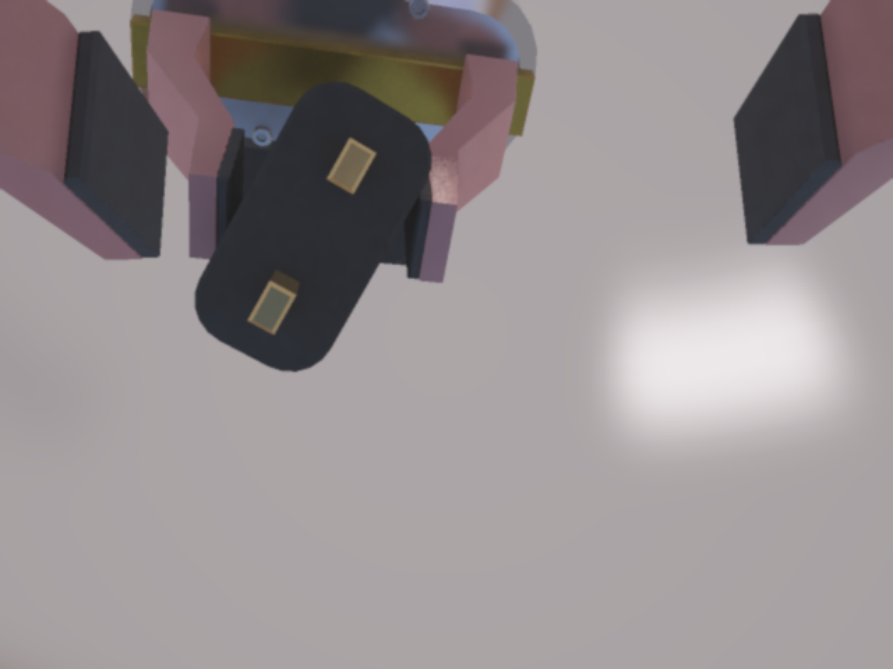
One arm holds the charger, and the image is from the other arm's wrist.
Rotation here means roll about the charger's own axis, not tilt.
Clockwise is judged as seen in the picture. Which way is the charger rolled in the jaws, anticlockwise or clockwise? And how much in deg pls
24° clockwise
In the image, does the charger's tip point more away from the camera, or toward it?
toward
